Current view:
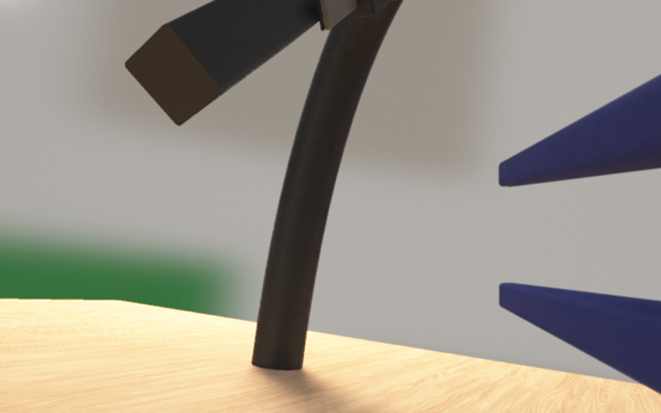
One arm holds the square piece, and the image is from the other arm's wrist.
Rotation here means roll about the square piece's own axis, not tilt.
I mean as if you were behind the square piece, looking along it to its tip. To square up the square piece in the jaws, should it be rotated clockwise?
No
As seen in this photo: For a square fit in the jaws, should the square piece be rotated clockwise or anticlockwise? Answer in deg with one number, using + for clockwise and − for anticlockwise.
31
